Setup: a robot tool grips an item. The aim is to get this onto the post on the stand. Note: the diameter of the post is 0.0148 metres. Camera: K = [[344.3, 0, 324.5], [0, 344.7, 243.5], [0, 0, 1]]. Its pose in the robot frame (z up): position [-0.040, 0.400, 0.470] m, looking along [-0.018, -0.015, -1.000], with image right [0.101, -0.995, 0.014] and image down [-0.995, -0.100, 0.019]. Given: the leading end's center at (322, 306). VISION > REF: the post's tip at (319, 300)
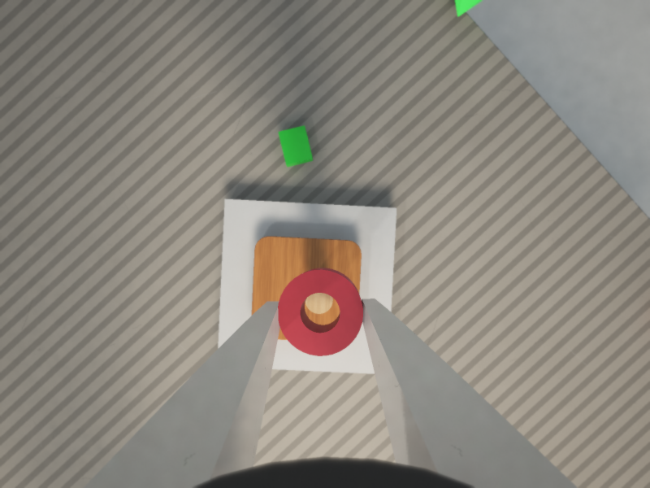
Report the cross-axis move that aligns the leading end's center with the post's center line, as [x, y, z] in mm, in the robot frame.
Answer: [0.3, 1.8, 0.0]
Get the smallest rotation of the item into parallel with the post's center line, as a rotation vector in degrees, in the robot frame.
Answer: [5, -2, 0]
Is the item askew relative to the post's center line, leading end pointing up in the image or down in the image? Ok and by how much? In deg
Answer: down, 2°
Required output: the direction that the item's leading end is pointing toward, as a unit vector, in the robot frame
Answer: [-0.03, -0.08, -1.00]
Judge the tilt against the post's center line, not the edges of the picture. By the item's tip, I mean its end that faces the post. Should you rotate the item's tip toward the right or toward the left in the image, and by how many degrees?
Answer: Toward the left, 4°
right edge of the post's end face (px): (332, 299)
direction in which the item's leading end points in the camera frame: [0.06, 0.02, 1.00]
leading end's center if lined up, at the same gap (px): (318, 305)
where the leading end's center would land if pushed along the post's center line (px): (322, 300)
